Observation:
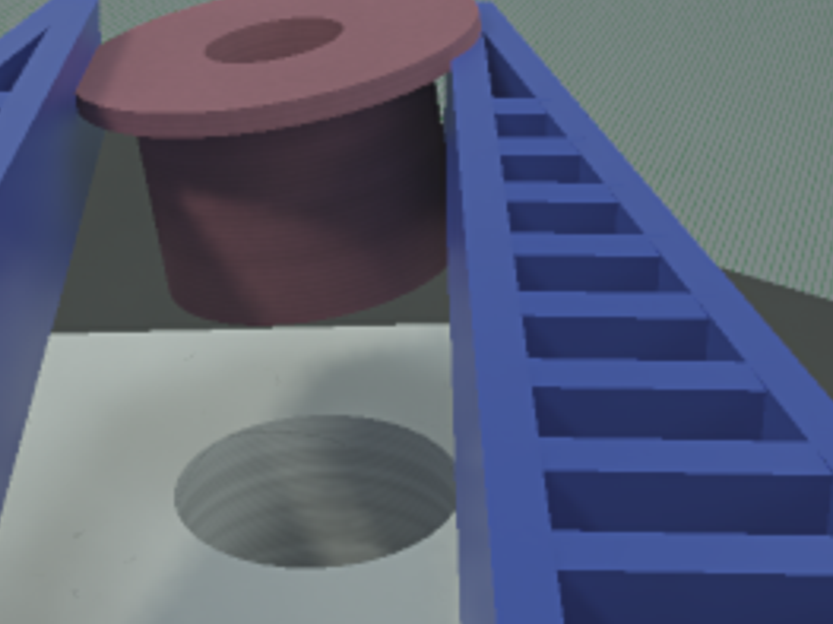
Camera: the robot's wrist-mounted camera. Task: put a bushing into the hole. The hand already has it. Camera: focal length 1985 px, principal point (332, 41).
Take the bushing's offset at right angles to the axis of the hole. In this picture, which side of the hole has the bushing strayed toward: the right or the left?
It has strayed toward the right.
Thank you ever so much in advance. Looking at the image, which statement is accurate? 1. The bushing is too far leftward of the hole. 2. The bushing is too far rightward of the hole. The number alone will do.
2
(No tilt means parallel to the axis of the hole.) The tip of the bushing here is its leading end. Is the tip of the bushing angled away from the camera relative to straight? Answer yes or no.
no
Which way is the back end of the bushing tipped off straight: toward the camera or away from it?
The back end is tipped away from the camera.
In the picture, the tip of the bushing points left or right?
right
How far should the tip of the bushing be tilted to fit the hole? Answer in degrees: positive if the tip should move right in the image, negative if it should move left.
-7°
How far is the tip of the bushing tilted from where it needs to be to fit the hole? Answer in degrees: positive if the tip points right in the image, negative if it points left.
+7°
